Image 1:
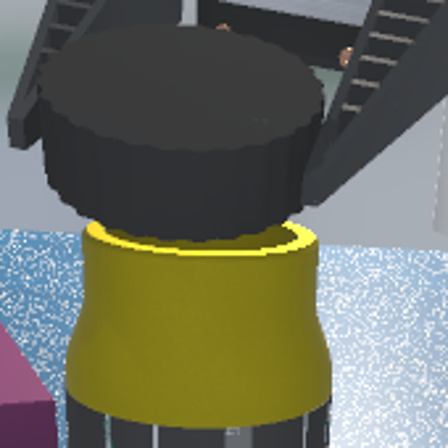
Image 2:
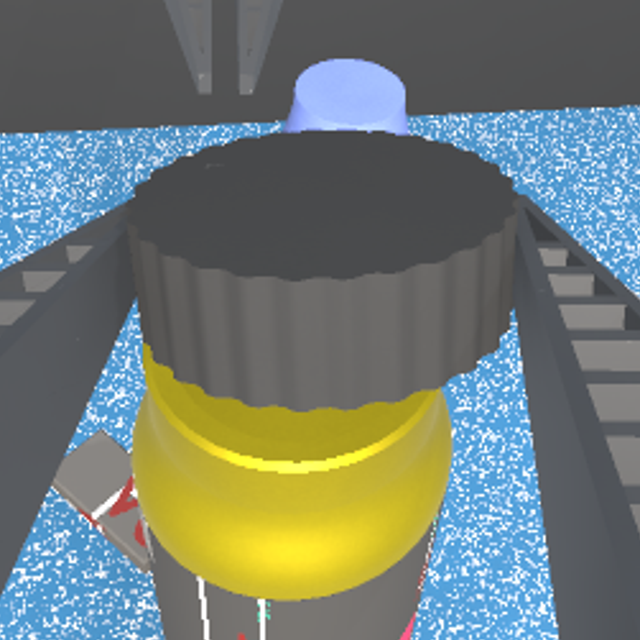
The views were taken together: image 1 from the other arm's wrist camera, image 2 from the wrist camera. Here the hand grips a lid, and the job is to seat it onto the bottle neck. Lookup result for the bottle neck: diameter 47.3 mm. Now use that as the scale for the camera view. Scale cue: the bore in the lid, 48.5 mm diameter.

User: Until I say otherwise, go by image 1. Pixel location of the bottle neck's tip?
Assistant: (202, 231)
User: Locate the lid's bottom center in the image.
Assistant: (183, 169)
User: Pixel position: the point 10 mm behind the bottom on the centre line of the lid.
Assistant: (183, 121)
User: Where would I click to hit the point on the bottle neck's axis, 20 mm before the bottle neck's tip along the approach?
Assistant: (203, 125)
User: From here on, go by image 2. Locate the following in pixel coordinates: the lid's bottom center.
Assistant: (330, 302)
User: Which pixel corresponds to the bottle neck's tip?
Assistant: (298, 334)
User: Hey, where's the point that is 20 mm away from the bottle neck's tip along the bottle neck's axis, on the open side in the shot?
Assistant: (300, 245)
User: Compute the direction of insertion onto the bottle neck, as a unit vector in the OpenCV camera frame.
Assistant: [-0.11, 0.72, 0.69]
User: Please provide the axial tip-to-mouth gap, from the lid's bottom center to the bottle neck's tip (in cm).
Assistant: 1.12 cm
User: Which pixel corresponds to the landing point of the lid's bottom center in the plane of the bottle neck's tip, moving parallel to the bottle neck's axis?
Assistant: (327, 350)
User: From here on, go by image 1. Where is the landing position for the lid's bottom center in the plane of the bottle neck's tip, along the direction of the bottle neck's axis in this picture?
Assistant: (182, 226)
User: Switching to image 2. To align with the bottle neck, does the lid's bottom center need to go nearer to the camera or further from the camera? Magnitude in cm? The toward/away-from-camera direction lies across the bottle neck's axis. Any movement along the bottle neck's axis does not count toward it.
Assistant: further, 0.29 cm
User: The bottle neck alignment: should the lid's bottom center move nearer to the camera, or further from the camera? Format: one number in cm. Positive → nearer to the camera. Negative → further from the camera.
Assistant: -0.29
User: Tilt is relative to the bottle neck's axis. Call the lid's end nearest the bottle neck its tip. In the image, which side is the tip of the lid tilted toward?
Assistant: Right
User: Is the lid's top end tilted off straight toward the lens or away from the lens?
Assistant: Away from the lens, 20 degrees.
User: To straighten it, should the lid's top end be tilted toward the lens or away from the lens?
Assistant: Toward the lens, 20 degrees.
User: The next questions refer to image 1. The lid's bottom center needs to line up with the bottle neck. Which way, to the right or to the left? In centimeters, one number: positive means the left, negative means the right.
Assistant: -0.38
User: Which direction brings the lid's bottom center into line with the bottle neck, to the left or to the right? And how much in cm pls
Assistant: right, 0.38 cm
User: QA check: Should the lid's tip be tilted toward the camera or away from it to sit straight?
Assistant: The tip should be tilted 20° toward the camera.
